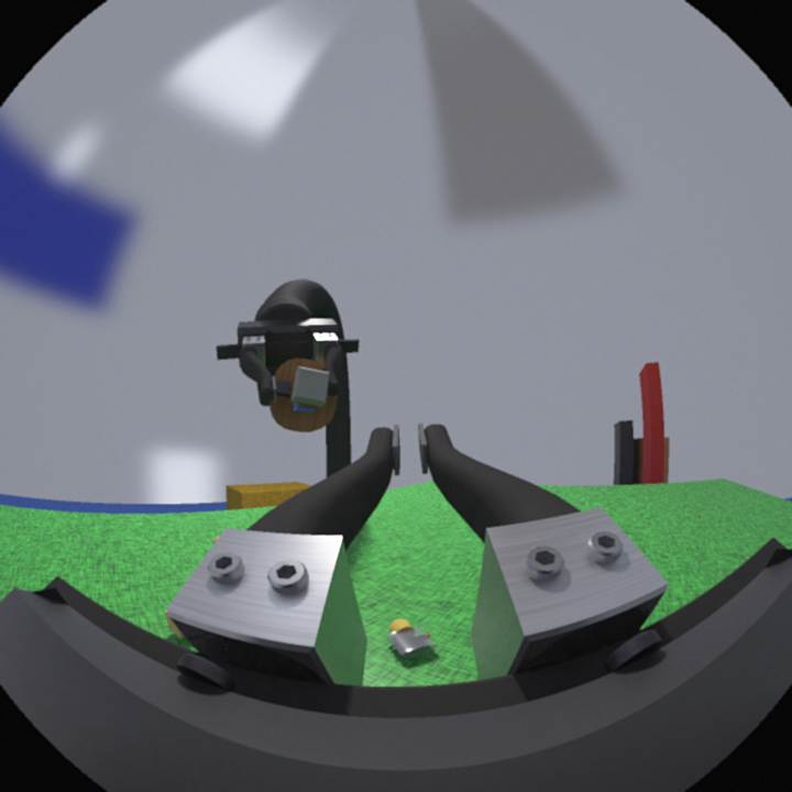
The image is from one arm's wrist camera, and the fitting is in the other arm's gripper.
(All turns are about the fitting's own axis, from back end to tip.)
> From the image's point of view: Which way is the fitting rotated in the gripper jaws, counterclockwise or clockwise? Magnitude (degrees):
Clockwise, 14.6°
